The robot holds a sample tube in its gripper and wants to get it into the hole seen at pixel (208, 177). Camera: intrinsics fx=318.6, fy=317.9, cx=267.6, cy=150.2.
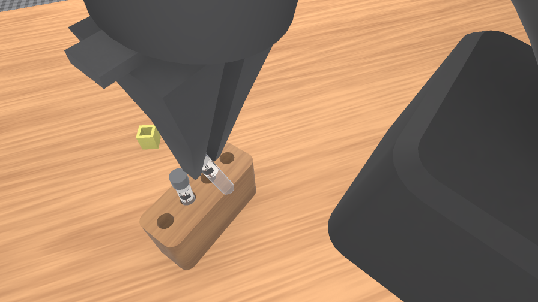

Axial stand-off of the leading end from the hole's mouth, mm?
8.1 mm

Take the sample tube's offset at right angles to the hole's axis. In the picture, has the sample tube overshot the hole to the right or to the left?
It has overshot to the right.

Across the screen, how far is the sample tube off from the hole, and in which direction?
13.4 mm to the right

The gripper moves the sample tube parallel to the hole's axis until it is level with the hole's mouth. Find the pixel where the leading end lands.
[229, 193]

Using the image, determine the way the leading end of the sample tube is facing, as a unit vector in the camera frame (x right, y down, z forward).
[0.32, 0.54, 0.78]

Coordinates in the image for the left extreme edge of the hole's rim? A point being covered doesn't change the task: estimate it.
[200, 179]

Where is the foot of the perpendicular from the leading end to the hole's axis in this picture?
[206, 171]

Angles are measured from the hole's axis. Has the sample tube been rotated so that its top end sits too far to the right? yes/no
no

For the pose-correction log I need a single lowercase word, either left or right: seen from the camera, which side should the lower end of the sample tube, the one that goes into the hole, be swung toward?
left

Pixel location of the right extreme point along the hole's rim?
[215, 174]

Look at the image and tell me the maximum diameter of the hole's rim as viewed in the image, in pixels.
16

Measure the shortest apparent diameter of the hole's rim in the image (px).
13

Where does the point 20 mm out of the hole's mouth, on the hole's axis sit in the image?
[203, 163]

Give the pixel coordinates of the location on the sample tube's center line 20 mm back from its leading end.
[217, 177]

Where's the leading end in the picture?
[228, 188]

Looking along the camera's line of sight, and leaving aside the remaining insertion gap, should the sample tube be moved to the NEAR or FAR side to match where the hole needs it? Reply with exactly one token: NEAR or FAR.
FAR

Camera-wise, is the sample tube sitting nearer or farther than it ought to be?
nearer

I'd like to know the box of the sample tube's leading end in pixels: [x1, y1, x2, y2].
[222, 183, 234, 194]
